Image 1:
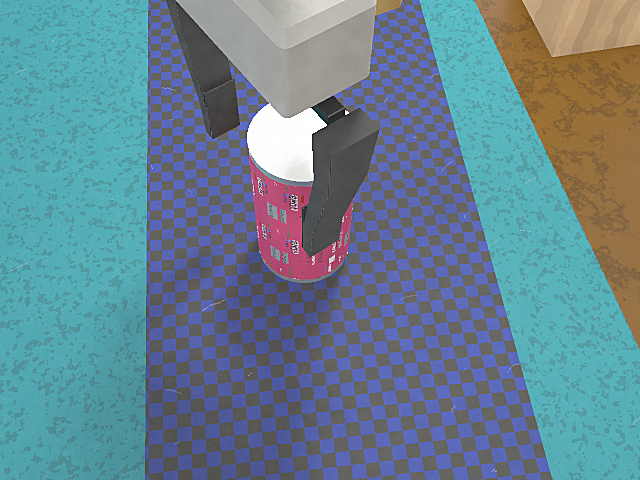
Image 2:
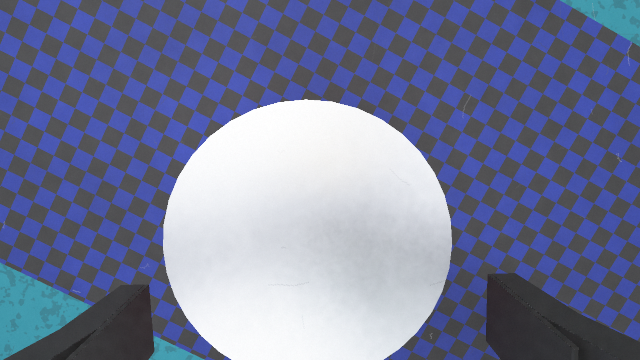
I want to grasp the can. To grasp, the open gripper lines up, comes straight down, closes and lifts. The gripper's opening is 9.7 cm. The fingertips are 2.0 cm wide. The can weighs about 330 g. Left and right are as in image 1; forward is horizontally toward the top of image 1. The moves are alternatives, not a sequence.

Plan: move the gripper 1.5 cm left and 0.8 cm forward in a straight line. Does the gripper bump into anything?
No

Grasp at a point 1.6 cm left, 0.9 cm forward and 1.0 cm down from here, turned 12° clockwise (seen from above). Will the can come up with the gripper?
No

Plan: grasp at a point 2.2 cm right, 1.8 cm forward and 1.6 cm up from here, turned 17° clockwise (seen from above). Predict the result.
It's held firmly, and lifts cleanly.

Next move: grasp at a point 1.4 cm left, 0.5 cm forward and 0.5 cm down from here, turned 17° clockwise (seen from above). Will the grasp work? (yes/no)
no

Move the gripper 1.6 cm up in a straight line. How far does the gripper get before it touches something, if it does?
All the way

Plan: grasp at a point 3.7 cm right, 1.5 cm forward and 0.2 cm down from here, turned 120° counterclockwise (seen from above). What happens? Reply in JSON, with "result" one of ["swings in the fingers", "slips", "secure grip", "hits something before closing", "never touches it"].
{"result": "secure grip"}

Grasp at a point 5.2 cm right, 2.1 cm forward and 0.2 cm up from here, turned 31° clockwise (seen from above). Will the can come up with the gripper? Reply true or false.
false

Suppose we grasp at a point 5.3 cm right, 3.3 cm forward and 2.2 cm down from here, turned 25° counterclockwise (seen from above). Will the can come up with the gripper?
No.

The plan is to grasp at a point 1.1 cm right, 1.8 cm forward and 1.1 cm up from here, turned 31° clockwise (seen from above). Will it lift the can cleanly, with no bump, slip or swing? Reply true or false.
true

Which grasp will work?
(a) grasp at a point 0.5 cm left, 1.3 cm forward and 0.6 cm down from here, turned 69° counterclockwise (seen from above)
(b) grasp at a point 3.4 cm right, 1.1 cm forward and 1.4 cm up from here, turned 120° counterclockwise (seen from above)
(b)

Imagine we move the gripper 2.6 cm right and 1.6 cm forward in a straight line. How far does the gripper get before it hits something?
All the way

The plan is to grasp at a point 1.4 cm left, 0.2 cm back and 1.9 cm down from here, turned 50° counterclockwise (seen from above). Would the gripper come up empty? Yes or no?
Yes
